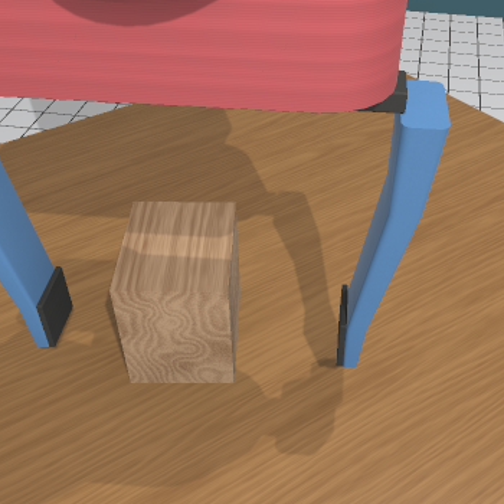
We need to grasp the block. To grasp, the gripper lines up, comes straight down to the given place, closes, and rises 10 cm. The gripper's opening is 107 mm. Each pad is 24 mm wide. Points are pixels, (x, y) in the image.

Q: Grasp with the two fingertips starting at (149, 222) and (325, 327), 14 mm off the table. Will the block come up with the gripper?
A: No.
